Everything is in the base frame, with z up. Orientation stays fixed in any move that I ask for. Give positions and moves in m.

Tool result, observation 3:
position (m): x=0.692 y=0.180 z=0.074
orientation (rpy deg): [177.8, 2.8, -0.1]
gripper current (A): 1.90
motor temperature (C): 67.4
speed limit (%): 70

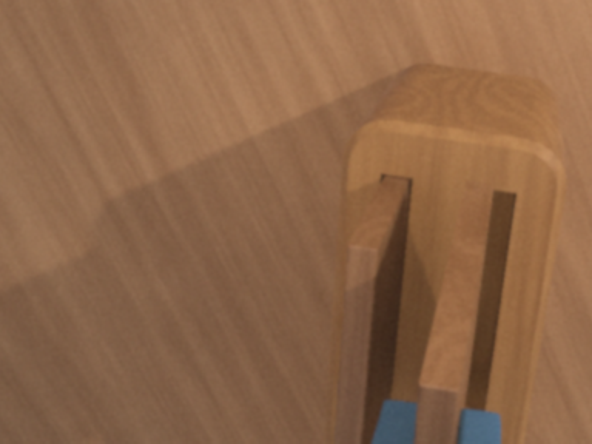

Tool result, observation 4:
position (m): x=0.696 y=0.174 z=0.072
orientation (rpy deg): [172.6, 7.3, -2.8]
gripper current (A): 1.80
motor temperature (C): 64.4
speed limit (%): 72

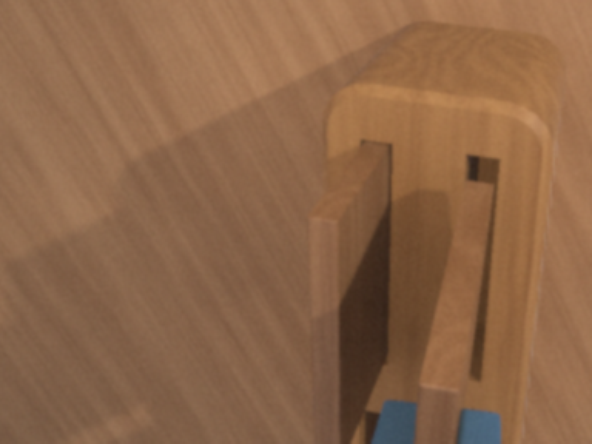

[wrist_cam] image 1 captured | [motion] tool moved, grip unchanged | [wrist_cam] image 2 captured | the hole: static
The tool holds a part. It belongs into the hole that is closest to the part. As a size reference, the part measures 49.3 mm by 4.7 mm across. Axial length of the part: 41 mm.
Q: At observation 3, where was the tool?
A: x=0.692 y=0.180 z=0.074
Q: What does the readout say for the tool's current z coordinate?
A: 0.072 m
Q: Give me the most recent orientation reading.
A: [172.6, 7.3, -2.8]
